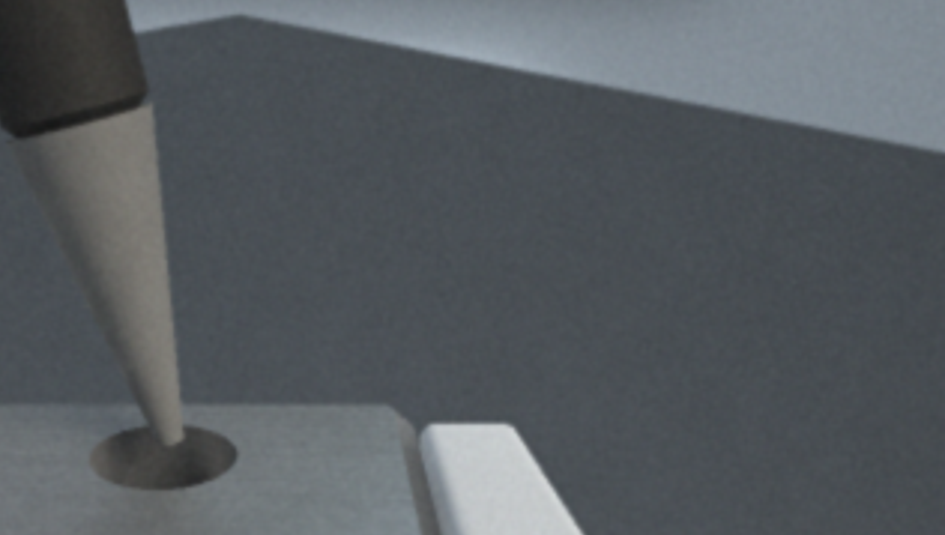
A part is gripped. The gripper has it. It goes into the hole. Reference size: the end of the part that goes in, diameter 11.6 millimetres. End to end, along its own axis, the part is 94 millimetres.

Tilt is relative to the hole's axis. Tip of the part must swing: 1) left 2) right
1
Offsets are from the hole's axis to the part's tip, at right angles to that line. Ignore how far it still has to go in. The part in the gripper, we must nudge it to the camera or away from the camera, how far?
To the camera, 1.9 mm.
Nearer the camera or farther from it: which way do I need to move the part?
Nearer the camera.
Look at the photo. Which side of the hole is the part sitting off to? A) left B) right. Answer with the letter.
B
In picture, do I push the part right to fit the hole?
No
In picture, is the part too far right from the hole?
Yes
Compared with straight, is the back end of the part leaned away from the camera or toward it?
Away from the camera
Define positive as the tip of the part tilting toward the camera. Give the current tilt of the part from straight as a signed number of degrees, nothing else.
8
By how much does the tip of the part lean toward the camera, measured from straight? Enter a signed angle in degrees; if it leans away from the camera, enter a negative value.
8°
